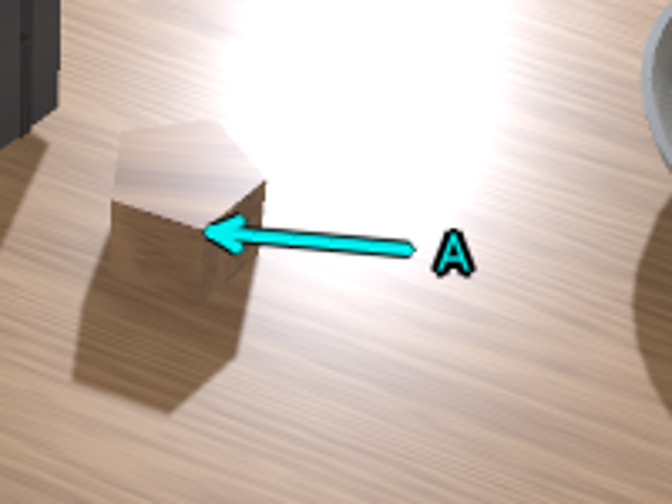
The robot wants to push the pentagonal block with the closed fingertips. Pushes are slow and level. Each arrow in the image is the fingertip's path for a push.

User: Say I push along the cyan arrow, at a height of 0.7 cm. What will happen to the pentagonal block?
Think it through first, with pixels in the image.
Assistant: The push goes from (408, 249) to (211, 232).
In the image, it goes mostly left.
The center of mass is at (180, 210). Projected to the push's height, it's at (179, 229).
The push's line passes through the center of mass.
Pushing left, through the center of mass, slides it with almost no turn.
Answer: It slides along with almost no turn.
